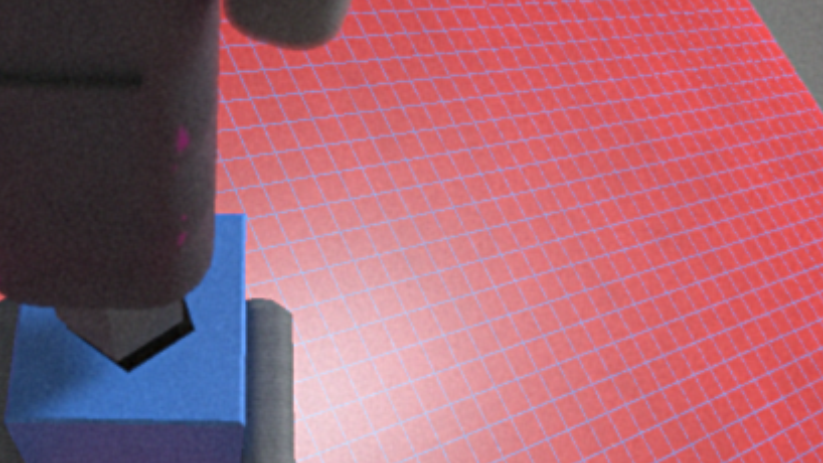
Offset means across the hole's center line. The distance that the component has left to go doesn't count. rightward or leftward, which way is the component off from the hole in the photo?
leftward
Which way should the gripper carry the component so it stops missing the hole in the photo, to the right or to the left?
It should carry it to the right.
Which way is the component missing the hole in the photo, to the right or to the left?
It's missing it to the left.
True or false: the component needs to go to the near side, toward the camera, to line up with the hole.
False
